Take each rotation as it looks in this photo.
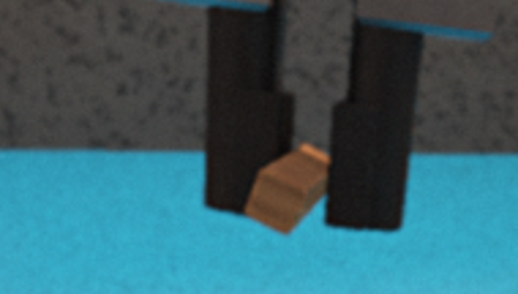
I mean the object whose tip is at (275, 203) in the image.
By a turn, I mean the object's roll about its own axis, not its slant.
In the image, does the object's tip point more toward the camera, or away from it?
toward
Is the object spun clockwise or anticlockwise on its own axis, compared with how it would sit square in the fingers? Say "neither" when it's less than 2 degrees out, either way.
clockwise
